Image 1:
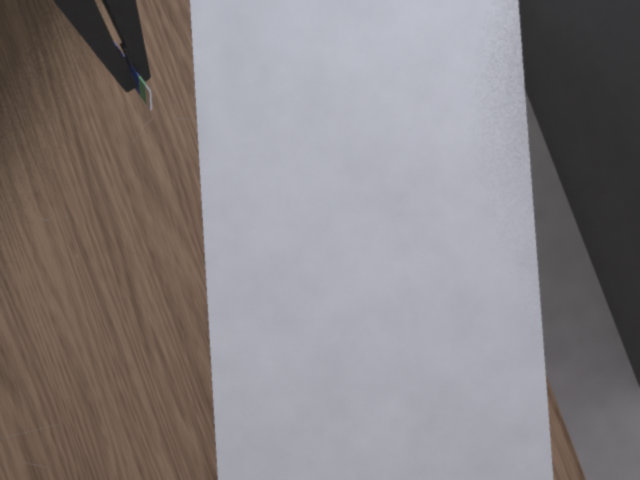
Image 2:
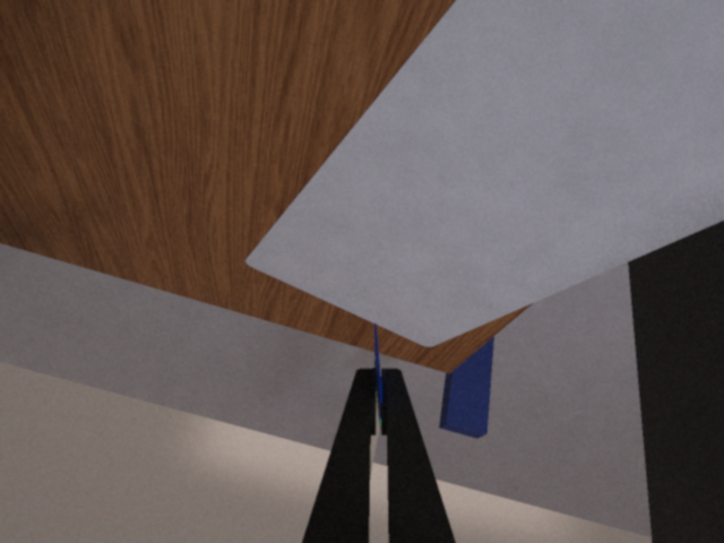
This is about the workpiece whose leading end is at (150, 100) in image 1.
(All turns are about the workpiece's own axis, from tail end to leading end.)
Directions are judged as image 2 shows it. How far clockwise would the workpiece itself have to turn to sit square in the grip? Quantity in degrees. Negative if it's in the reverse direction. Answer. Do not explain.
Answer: 5
